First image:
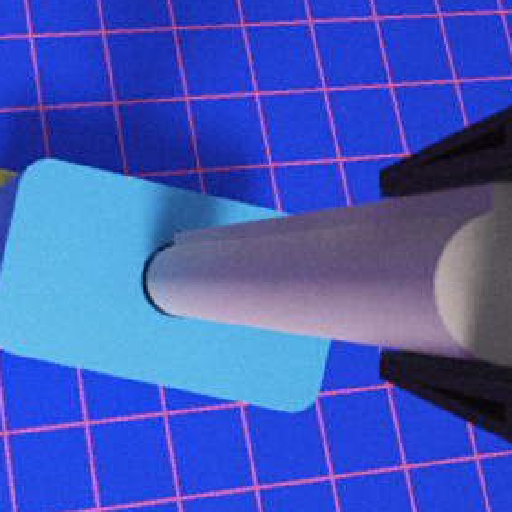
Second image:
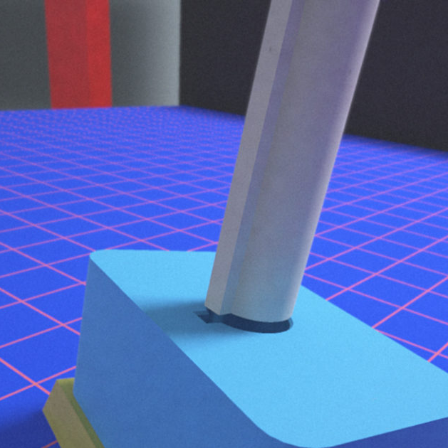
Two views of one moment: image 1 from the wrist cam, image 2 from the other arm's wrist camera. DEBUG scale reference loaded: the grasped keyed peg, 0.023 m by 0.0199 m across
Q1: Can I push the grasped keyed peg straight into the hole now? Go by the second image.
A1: Not yet. Tilt the grasped keyed peg's tail end 3 degrees farther from the camera, pivoting on its tip. Roll it 12 degrees clockwise, as seen from its tail end. Then guide it straight in.
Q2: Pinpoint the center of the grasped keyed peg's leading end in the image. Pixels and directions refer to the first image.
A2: (182, 280)
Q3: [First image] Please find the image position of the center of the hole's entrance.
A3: (177, 279)
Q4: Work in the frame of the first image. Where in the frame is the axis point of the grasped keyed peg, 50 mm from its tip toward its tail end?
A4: (309, 282)
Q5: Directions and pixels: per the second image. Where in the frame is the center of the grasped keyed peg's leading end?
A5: (252, 302)
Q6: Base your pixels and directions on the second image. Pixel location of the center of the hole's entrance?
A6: (250, 314)
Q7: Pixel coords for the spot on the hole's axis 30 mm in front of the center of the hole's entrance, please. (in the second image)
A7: (275, 192)
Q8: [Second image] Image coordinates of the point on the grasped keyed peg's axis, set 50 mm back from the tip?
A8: (305, 89)
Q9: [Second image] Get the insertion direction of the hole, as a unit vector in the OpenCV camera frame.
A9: [-0.21, 0.94, 0.28]
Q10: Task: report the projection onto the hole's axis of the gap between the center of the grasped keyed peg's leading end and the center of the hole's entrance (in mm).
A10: 3.0 mm
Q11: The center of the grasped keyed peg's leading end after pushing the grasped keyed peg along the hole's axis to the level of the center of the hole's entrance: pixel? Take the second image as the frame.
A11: (250, 314)
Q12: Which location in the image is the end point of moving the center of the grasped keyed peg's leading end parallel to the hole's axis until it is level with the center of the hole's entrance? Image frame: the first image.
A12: (176, 279)
